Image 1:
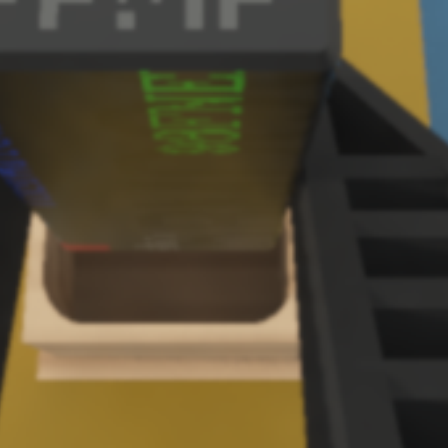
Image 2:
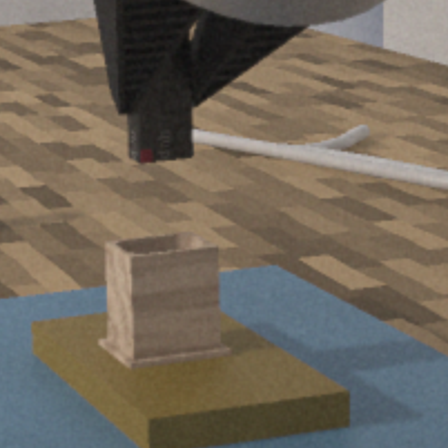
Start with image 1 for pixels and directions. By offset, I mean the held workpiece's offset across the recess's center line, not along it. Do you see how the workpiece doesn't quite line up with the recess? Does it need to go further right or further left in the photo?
It needs to go further left.

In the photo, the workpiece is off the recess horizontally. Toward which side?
The right side
